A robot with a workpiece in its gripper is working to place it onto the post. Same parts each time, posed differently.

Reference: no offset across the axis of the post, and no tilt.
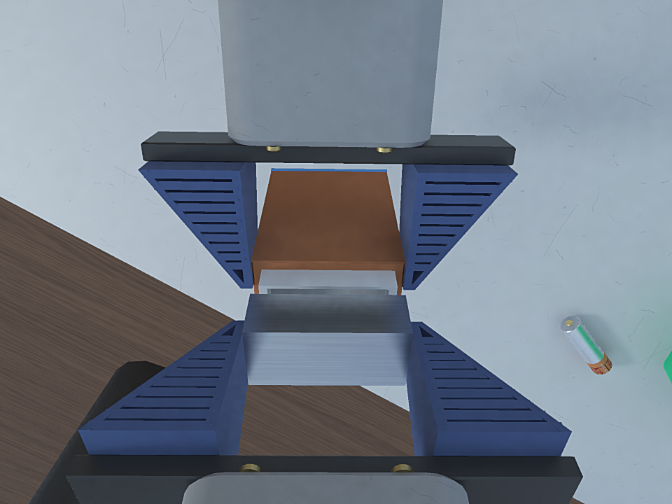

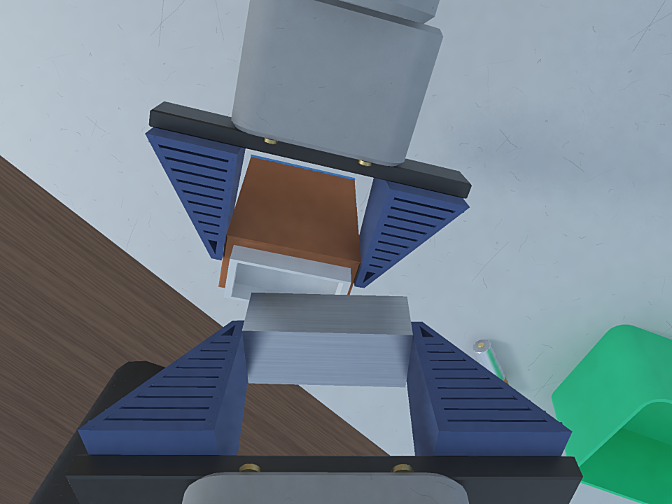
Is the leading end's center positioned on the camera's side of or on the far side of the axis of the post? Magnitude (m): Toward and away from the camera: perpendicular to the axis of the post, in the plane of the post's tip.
0.0096 m to the camera's side
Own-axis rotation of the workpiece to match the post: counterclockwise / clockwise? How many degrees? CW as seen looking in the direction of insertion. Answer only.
13° clockwise
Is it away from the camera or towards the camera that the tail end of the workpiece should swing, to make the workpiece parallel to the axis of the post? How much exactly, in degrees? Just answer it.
0°
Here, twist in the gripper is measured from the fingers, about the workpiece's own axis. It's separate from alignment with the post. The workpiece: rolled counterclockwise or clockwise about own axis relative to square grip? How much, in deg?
0°
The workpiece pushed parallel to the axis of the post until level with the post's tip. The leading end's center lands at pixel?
x=329, y=272

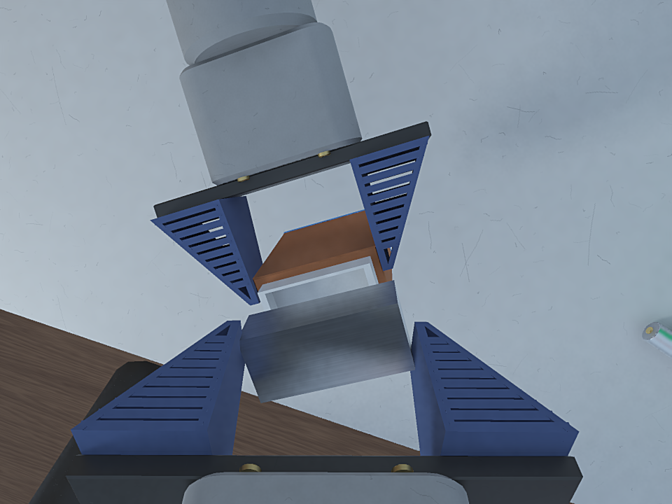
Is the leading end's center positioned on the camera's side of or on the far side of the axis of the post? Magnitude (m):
0.0044 m to the camera's side
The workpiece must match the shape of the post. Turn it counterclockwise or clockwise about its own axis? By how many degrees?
2° counterclockwise
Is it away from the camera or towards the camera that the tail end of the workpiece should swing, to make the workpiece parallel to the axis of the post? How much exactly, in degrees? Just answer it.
1° towards
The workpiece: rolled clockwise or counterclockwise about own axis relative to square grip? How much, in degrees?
17° counterclockwise
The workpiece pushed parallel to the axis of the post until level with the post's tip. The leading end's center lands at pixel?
x=337, y=294

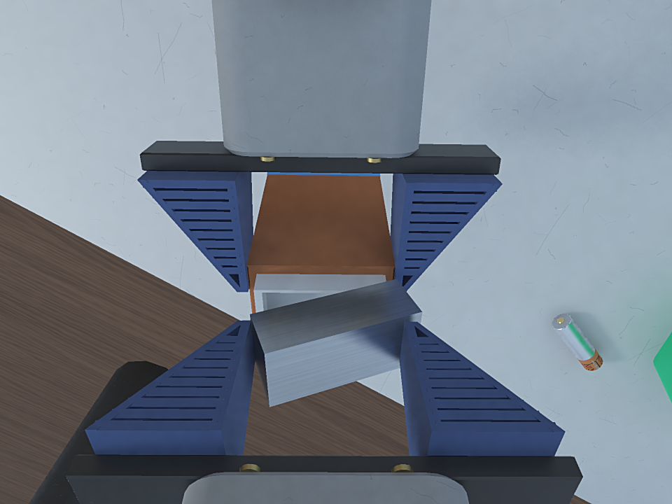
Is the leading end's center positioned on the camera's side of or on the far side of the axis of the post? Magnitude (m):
0.0055 m to the camera's side
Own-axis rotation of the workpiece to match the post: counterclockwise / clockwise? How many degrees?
0°
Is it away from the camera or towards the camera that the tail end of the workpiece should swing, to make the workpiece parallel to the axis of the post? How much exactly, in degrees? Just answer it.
1° away
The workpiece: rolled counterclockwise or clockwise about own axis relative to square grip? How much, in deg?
0°
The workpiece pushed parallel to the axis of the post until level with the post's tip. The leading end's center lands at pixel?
x=326, y=299

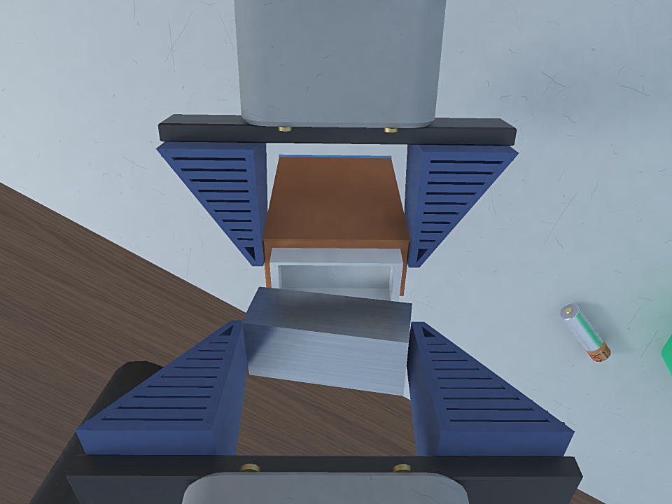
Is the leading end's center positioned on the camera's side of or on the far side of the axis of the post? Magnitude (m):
0.0023 m to the far side
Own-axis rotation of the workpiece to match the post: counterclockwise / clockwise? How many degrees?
2° clockwise
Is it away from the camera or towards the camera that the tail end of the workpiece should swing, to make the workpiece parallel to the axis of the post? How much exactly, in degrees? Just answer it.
0°
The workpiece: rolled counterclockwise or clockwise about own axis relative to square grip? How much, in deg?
2° counterclockwise
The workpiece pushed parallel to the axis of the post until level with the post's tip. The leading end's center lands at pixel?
x=334, y=289

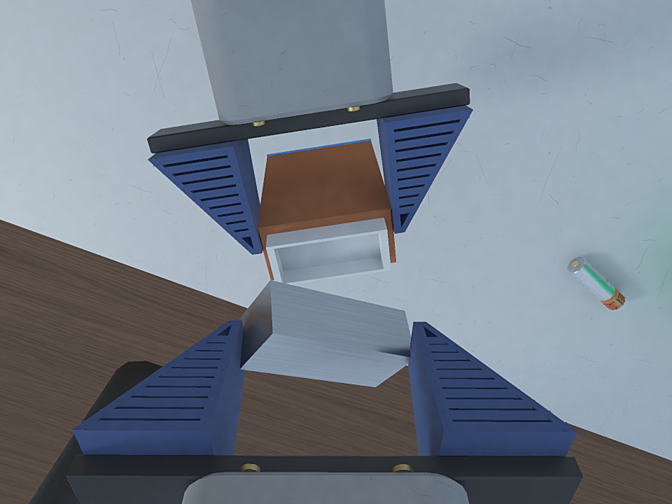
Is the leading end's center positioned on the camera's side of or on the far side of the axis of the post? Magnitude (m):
0.0018 m to the camera's side
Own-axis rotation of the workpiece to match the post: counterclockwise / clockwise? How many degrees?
37° counterclockwise
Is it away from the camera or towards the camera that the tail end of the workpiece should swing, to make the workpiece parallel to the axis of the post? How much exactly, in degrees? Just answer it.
19° towards
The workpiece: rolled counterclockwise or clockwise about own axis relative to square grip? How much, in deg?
30° clockwise
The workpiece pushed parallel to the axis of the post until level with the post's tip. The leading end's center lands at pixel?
x=321, y=255

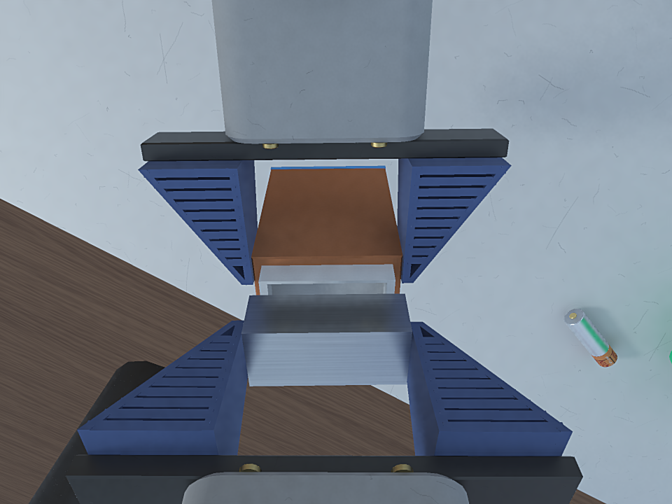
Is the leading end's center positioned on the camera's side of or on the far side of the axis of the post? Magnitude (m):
0.0001 m to the camera's side
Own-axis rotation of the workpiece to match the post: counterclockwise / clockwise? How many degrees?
0°
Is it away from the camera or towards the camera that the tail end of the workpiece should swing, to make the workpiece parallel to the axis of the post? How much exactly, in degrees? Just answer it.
0°
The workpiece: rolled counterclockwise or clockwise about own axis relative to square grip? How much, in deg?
1° counterclockwise
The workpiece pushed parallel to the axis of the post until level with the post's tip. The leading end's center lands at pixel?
x=328, y=302

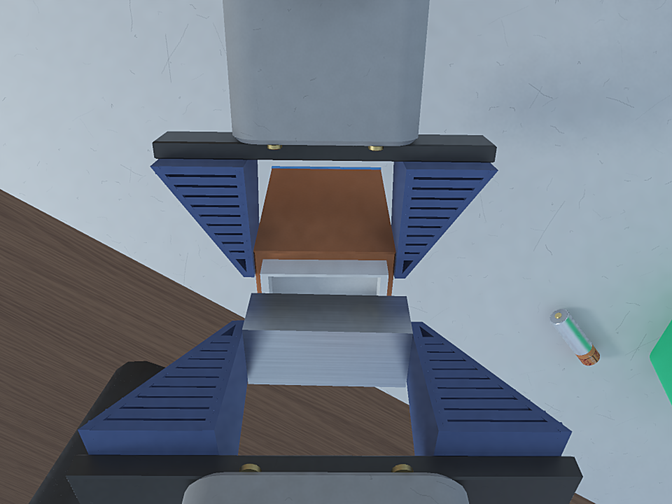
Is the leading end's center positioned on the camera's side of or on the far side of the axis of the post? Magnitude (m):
0.0048 m to the camera's side
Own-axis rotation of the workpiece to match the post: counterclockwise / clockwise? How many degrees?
0°
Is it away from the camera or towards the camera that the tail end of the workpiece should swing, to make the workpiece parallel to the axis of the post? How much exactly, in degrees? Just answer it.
2° away
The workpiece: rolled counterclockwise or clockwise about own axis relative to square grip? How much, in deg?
0°
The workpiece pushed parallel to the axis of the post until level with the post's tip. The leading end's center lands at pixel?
x=328, y=284
